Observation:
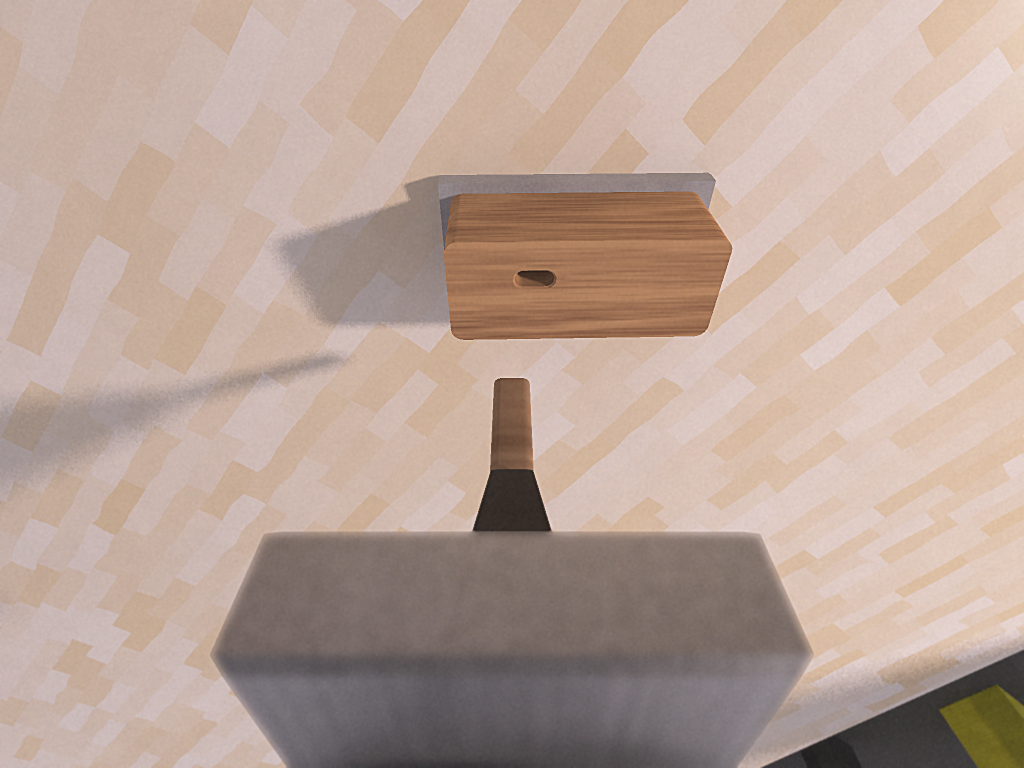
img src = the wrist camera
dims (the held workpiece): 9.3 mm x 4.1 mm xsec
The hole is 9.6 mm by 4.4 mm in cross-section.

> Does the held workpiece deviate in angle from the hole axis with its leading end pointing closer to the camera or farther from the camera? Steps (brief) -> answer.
If it were straight, the held workpiece would be seen about 43° from end-on
It's seen about 37° from end-on
Its tail end leans 43 - 37 = 6° closer to the camera, so its leading end points farther from the camera
=> farther
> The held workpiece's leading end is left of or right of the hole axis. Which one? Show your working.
Leading end at (511, 383), hole at (534, 279)
Gap along the axis ≈ 10.2 mm
Pushed straight in, it lands at (510, 357)
Its miss has a component of 28.7 px left
Scale that way ≈ 3.91 px/mm
Offset = 28.7 / 3.91 = 7.3 mm
=> left
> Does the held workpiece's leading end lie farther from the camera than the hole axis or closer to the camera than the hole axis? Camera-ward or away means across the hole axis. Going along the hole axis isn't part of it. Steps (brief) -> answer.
Leading end at (511, 383), hole at (534, 279)
Gap along the axis ≈ 10.2 mm
Pushed straight in, it lands at (510, 357)
Its miss has a component of 76.0 px farther from the camera
Scale that way ≈ 3.17 px/mm
Offset = 76.0 / 3.17 = 24.0 mm
=> farther
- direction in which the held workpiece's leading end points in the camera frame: [0.00, -0.60, 0.80]
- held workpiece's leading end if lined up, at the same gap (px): (537, 304)
